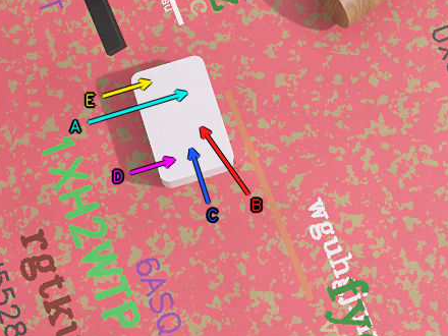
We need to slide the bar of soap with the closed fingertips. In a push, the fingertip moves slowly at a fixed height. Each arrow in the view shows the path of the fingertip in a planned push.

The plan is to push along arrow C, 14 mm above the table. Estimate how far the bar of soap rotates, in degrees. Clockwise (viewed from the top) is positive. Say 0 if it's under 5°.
0

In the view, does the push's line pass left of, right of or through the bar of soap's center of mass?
Through it

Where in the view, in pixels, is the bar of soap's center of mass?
(182, 122)
